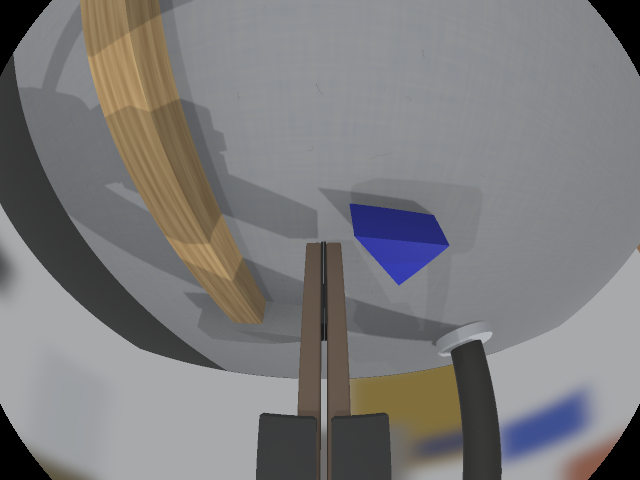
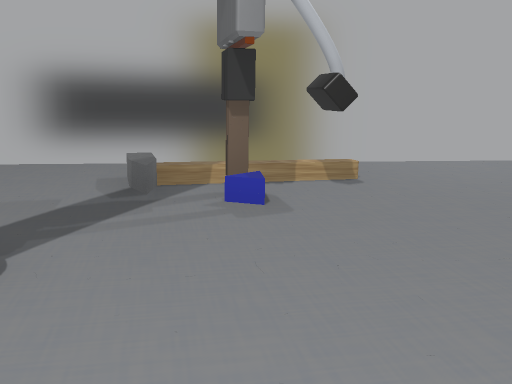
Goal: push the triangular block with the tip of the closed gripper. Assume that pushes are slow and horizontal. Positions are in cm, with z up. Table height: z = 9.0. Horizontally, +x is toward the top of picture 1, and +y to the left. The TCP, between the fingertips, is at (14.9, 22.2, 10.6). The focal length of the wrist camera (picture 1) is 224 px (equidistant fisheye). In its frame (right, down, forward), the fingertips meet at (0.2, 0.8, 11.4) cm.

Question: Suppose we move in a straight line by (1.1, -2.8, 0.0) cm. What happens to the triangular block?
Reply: It slides, and turns clockwise by about 35° (seen from above).
